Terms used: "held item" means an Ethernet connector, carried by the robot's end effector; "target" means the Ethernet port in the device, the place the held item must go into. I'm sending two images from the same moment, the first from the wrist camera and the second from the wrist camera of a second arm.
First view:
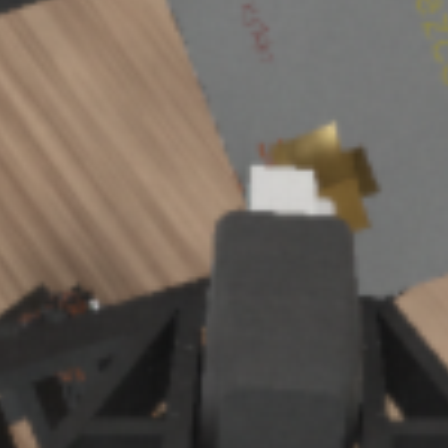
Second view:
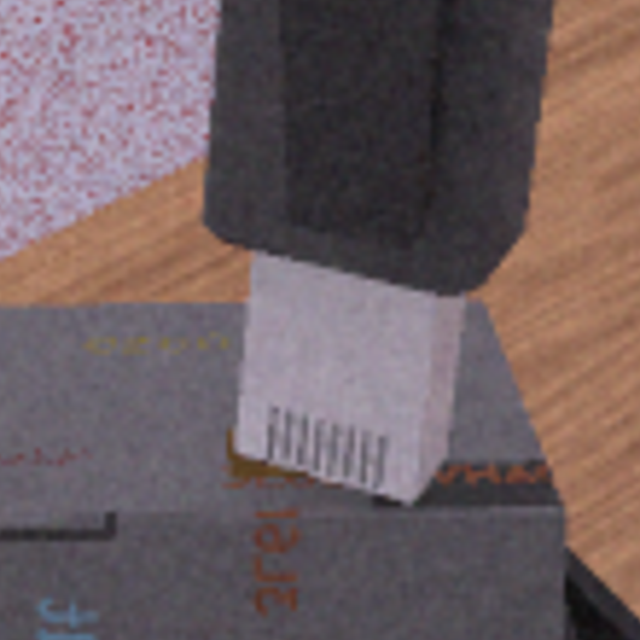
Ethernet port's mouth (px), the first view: (320, 187)
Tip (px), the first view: (278, 217)
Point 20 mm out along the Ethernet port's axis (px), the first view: (331, 265)
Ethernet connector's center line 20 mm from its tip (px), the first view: (278, 319)
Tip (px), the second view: (341, 456)
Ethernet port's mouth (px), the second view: (322, 451)
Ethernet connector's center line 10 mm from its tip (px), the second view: (356, 309)
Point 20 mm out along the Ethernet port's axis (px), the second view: (325, 156)
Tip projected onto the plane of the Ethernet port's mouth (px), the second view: (340, 488)
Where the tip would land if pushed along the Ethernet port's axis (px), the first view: (277, 209)
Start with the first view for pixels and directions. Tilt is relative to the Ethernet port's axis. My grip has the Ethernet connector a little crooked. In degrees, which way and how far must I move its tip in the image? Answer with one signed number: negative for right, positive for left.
1.8°
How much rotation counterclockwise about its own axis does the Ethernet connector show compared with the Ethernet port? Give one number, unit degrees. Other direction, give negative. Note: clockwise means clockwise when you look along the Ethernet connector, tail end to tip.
-24.6
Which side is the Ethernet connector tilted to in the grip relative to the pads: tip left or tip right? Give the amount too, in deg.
0.0 degrees
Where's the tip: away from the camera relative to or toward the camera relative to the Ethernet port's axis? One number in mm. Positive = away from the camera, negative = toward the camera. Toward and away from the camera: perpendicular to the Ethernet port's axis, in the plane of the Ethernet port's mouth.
2
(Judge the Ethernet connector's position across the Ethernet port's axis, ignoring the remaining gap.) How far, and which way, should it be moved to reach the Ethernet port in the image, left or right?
5 mm right
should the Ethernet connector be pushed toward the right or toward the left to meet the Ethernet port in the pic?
toward the right
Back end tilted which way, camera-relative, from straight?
Away from the camera.
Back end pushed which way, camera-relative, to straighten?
Toward the camera.
